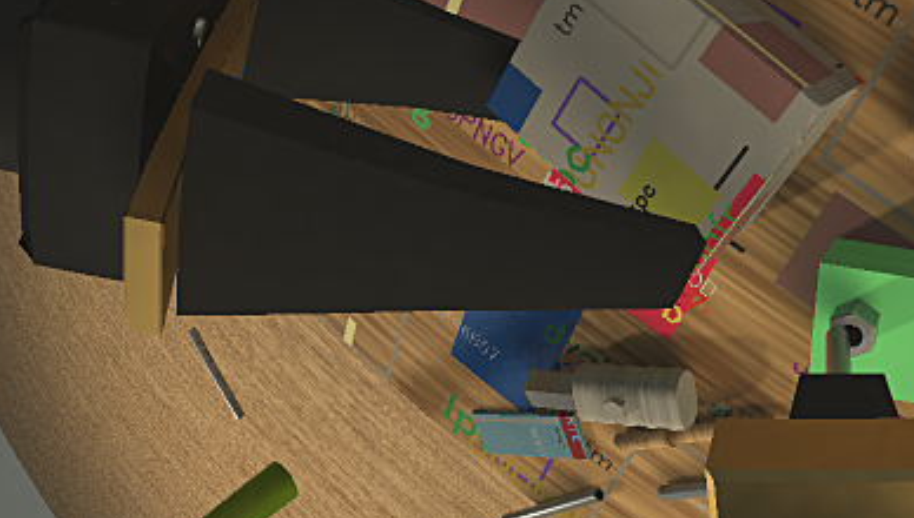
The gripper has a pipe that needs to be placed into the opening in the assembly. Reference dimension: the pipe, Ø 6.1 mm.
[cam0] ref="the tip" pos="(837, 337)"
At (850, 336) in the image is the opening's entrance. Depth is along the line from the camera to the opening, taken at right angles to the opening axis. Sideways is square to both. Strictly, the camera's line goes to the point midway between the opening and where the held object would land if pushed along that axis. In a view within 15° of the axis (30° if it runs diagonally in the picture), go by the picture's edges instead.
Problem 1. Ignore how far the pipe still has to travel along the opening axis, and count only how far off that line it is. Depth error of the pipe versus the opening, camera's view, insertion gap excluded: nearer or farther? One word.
farther

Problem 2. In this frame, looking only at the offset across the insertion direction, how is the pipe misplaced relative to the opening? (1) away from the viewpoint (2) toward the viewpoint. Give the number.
1

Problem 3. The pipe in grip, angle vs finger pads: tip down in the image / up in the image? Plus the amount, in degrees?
0°
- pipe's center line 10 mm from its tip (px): (837, 355)
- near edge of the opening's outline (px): (855, 326)
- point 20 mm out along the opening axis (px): (834, 373)
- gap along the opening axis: 1 mm
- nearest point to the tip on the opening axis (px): (850, 337)
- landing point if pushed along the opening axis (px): (838, 335)
